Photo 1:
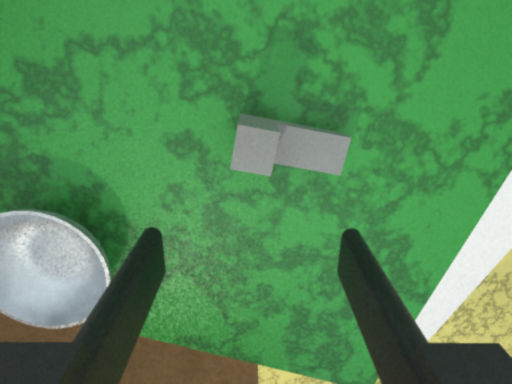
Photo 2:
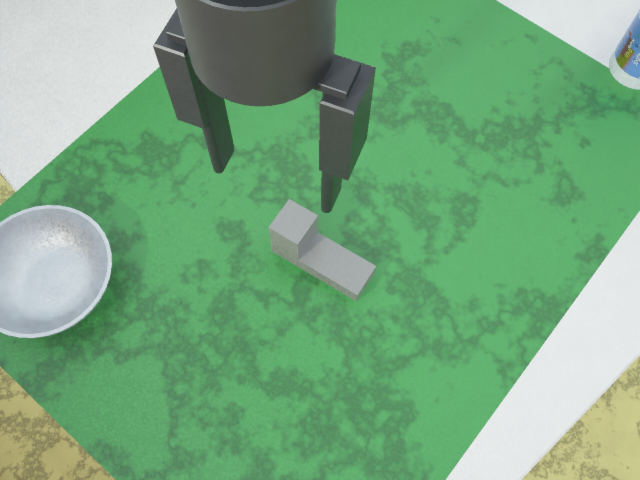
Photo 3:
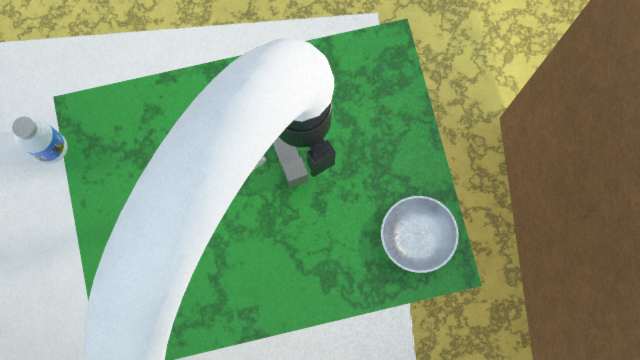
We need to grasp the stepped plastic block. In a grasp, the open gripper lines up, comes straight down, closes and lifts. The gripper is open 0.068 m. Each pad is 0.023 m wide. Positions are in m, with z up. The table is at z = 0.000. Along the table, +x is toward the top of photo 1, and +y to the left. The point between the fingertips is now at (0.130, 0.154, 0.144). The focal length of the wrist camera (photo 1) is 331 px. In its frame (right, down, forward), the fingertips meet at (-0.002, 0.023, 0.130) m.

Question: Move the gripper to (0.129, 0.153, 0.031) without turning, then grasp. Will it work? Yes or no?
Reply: Yes

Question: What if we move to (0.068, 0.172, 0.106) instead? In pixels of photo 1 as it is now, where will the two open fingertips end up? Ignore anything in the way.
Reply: (159, 309) and (279, 309)

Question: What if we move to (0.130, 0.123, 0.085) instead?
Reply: (245, 195) and (367, 195)

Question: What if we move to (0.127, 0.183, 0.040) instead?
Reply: (160, 174) and (259, 175)

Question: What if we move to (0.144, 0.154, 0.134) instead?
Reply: (166, 207) and (334, 208)
